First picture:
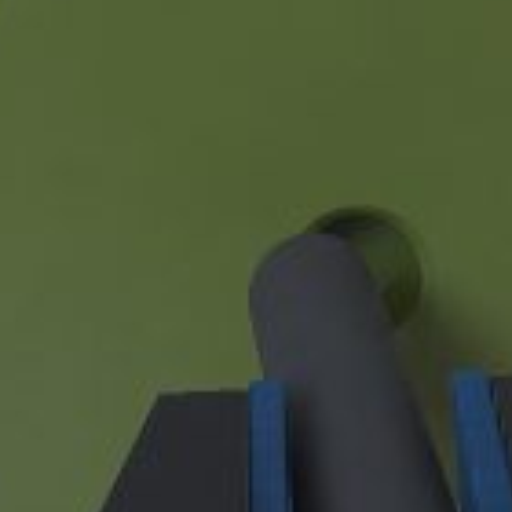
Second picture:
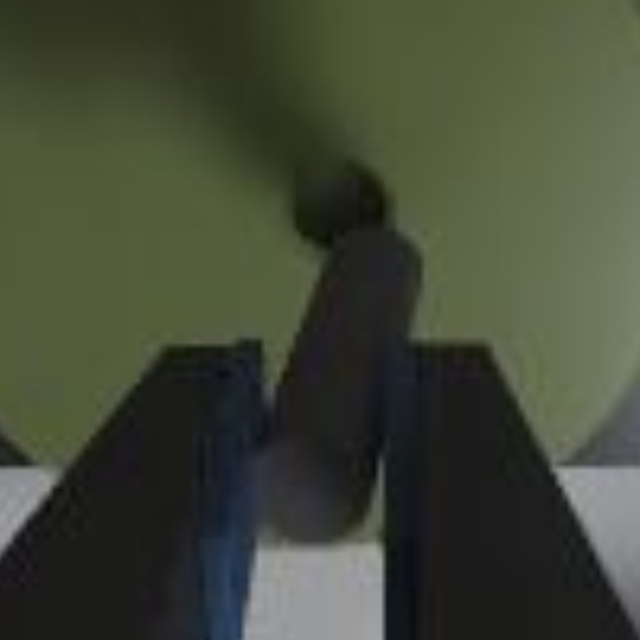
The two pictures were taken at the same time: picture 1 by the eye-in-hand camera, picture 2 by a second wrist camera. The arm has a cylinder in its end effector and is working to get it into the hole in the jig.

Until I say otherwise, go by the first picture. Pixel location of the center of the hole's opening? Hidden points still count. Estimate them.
(360, 283)

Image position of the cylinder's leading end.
(312, 297)

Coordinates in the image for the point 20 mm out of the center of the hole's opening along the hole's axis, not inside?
(376, 408)

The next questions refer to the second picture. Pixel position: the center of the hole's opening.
(337, 212)

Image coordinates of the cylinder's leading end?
(374, 271)

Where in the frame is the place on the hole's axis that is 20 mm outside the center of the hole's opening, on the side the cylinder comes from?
(327, 292)

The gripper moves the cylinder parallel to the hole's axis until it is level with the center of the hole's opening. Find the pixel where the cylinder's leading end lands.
(376, 237)

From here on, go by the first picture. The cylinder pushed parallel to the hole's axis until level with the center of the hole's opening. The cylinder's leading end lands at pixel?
(309, 249)

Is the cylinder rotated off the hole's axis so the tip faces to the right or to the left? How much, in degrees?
left, 6°

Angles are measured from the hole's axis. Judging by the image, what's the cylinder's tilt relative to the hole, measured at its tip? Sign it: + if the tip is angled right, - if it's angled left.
-6°

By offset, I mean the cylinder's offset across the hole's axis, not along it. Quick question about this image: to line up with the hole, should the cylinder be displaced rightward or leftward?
It should be displaced rightward.

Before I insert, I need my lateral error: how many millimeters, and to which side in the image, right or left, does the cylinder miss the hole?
4.1 mm, left

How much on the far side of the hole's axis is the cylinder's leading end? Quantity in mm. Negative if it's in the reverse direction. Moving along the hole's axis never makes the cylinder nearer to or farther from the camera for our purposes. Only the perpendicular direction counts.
-3.2
